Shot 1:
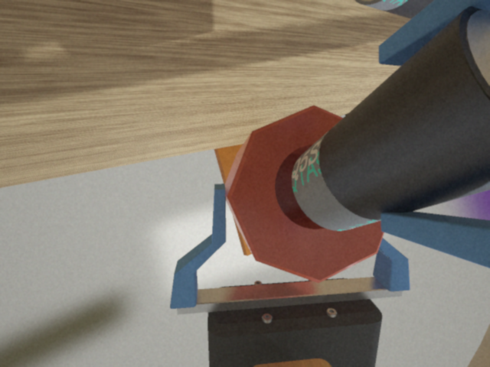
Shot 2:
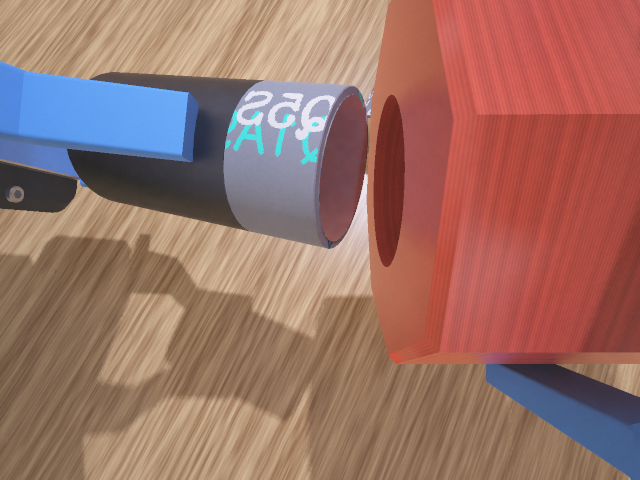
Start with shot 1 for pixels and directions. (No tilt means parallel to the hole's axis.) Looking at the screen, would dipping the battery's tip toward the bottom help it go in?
No

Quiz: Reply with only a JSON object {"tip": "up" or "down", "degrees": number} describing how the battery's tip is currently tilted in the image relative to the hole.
{"tip": "down", "degrees": 19.4}

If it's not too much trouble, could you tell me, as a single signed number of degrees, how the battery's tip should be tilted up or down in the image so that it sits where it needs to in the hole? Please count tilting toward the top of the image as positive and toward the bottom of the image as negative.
+19.4°

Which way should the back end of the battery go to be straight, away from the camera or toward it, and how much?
Toward the camera, 11.1 degrees.

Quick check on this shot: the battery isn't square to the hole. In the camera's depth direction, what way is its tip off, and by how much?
Toward the camera, 11.1°

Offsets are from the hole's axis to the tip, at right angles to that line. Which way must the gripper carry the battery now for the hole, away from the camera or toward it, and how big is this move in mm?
Toward the camera, 2.6 mm.

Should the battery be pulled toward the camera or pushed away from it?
pulled

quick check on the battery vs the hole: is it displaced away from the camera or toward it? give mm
away from the camera, 2.6 mm
